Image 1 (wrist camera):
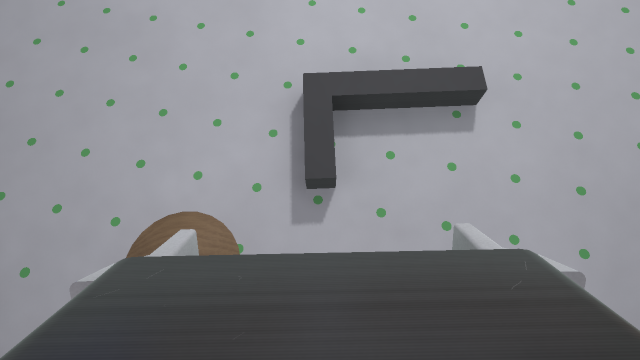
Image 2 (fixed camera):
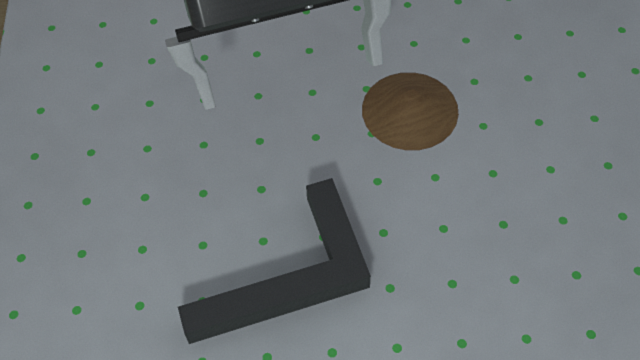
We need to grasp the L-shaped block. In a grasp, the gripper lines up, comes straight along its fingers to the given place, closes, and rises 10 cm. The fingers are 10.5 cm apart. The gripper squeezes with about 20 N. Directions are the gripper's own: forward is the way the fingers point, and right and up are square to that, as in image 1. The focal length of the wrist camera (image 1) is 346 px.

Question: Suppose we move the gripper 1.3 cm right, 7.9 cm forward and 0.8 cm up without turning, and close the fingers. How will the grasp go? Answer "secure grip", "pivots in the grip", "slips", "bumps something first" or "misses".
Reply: secure grip
